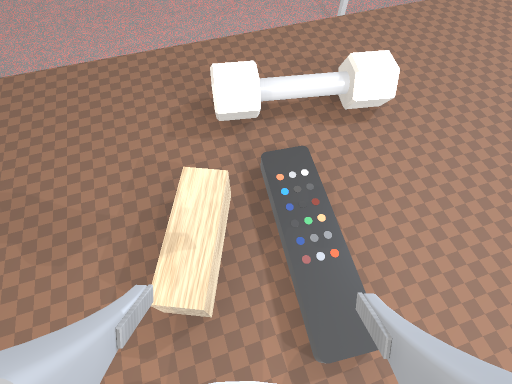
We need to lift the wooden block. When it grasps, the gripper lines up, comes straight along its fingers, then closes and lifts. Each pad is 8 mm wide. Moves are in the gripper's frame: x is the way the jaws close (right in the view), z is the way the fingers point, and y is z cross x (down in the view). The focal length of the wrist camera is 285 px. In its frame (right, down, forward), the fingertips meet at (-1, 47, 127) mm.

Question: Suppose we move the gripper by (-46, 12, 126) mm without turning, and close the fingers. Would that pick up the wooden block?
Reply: Yes.

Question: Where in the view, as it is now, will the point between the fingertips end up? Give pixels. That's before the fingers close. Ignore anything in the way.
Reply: (205, 229)

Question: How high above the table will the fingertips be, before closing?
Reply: 6 mm
